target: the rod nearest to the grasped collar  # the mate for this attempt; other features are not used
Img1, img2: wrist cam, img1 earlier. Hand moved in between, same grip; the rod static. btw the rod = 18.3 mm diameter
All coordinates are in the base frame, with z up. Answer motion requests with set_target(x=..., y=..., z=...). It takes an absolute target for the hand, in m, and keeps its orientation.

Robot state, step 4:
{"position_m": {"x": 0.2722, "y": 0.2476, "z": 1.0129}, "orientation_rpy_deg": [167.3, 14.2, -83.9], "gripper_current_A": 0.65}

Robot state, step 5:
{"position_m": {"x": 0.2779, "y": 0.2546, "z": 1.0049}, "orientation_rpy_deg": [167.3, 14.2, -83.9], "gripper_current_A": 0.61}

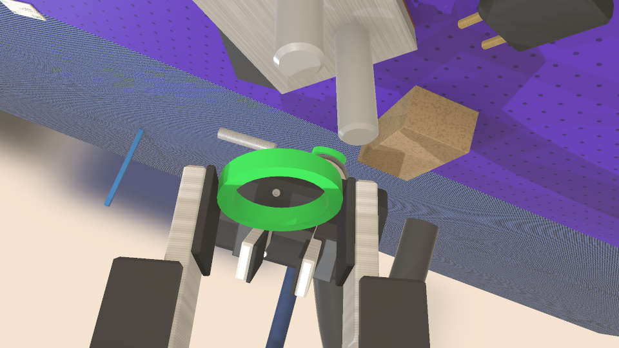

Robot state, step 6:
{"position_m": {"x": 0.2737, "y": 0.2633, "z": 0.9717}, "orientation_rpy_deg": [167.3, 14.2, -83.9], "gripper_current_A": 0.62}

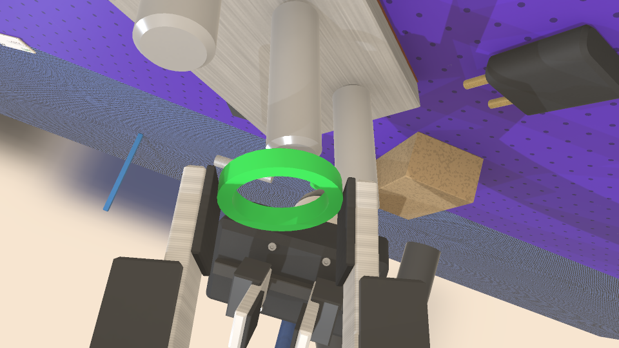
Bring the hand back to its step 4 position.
set_target(x=0.2722, y=0.2476, z=1.0129)
